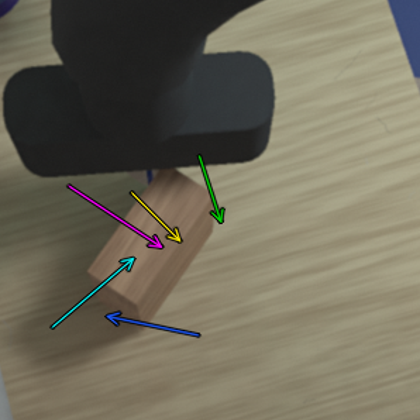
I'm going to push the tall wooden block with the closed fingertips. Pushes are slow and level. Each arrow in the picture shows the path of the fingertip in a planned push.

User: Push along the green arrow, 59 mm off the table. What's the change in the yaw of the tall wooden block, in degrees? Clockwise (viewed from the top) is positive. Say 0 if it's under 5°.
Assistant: 25

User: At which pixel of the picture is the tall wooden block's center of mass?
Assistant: (154, 250)

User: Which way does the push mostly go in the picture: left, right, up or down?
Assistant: down

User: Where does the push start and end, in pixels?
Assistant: From (199, 155) to (220, 221)
